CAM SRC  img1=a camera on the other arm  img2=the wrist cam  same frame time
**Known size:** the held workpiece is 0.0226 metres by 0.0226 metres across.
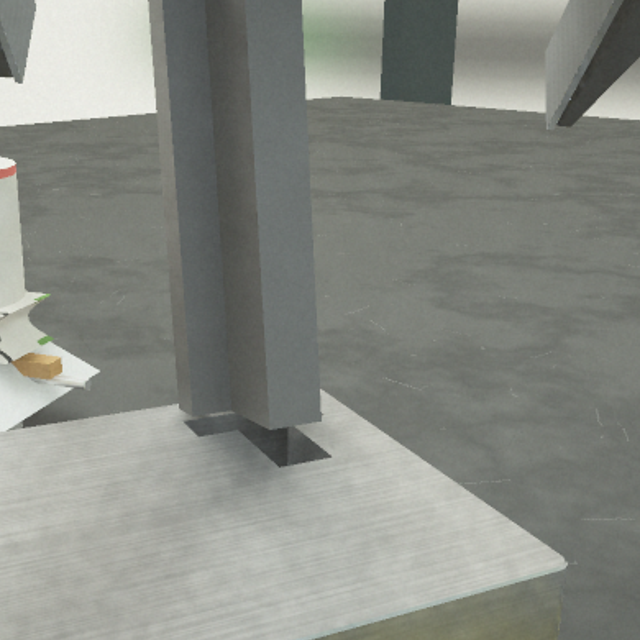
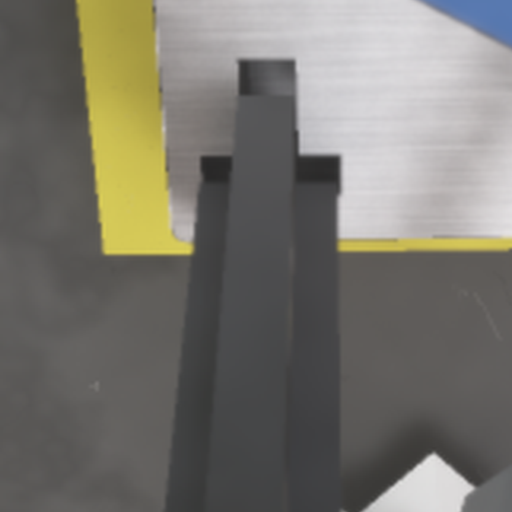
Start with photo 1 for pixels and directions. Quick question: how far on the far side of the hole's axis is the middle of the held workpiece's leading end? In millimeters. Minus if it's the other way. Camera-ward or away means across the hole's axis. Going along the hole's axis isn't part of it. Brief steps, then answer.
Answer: Photo 1: tip at (266, 411), hole at (274, 435)
Photo 2: tip at (267, 158), hole at (269, 129)
Let g be the gap along the axis, d the offset away from photo 1's camera, and s the offset to the right in photo 1
s ≈ -1.3 mm
In photo 1 it looks 3.8 mm out along the axis: 0.92 g + 0.39 d = 3.8
In photo 2 it looks 4.5 mm out along the axis: 0.36 g + 0.88 d - 0.31 s = 4.5
Solving: g = 2.6 mm, d = 3.6 mm
=> 3.6
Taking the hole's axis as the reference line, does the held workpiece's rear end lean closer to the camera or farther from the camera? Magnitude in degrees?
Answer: Farther, 9 degrees
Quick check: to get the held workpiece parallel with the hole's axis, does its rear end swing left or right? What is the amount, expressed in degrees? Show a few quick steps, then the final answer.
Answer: Tip at (266, 411)
50 mm back along its center line: (248, 97)
If it were straight, that would be at (269, 97)
The difference has a component of 22.1 px left
At about 6.62 px/mm, that's 22.1 / 6.62 = 3.3 mm
Its rear end leans asin(3.3 / 50) = 4° that way, so its tip points right
=> Right, 4 degrees
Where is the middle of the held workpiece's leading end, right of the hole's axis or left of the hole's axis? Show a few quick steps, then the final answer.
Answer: Tip at (266, 411), hole at (274, 435)
Gap along the axis ≈ 2.6 mm
Pushed straight in, it lands at (266, 426)
Its miss has a component of 8.0 px left
Scale that way ≈ 6.11 px/mm
Offset = 8.0 / 6.11 = 1.3 mm
=> Left
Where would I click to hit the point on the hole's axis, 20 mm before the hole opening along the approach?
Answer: (275, 316)
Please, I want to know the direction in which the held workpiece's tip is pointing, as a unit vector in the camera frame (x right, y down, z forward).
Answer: [0.05, 0.98, 0.20]
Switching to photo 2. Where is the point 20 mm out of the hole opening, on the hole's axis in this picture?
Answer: (265, 179)
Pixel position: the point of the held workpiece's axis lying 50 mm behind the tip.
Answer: (258, 353)
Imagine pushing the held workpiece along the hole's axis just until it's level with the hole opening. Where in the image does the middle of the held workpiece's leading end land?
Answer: (268, 152)
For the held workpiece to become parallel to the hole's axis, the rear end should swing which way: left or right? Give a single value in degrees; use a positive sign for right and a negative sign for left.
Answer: -1
